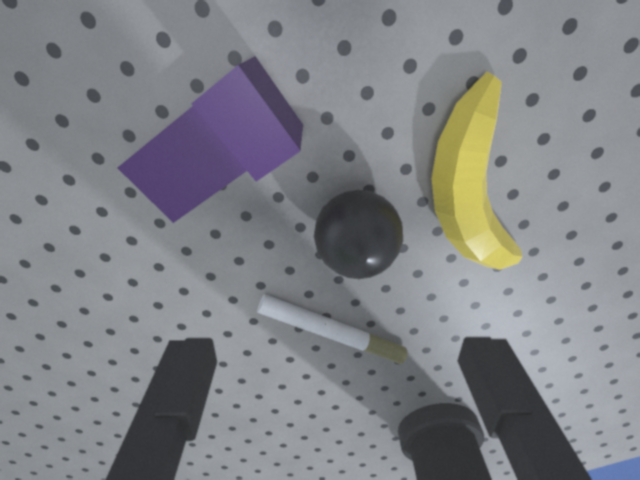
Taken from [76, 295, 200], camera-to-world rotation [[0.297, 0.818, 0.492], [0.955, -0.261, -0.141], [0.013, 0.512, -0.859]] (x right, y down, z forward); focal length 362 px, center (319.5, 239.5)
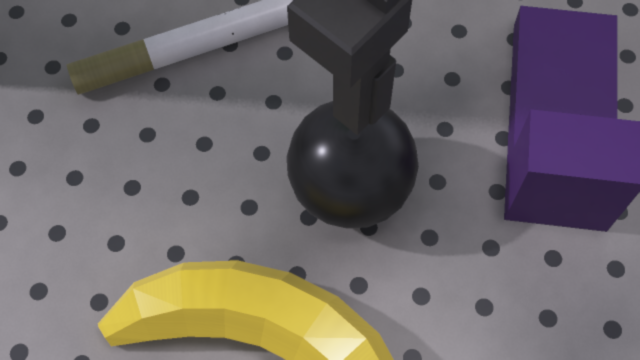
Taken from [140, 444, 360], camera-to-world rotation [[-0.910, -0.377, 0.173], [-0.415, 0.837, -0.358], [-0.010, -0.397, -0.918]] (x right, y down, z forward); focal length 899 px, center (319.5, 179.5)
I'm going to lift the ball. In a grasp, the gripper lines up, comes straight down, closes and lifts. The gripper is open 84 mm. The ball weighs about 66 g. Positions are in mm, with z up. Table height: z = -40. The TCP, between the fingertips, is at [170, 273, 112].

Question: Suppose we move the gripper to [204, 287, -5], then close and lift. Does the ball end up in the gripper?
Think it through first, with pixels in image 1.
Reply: Open fingertips: [298, 243] and [425, 243]
Their height above the table: 35 mm
Way in: clear.
The fingers overlap it by 24 mm from their tips.
Width at the pads: 57 mm
Once gripped, the pads press on it about 10° from head-on.
Weight: about 66 g
Center of mass: [358, 234], 3 mm horizontally from the middle of where it's gripped
The pads can hold that.
Answer: Yes
